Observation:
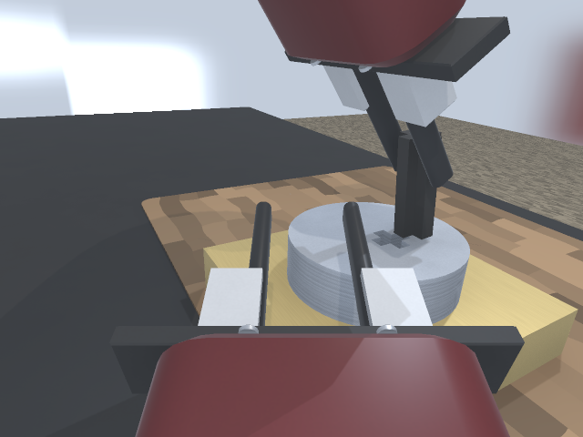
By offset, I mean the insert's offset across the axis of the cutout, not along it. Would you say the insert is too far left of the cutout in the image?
No
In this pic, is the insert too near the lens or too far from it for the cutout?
Too far
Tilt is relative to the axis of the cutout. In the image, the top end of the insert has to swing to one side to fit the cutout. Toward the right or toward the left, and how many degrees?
Toward the right, 4°
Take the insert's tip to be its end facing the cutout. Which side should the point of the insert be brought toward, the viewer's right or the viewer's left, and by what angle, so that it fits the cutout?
The viewer's left, 4°
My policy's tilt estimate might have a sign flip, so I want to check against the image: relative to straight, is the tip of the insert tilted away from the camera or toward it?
The tip is tilted away from the camera.
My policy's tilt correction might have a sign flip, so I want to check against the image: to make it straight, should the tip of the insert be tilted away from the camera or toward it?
The tip should be tilted toward the camera.
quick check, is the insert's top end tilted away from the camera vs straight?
no
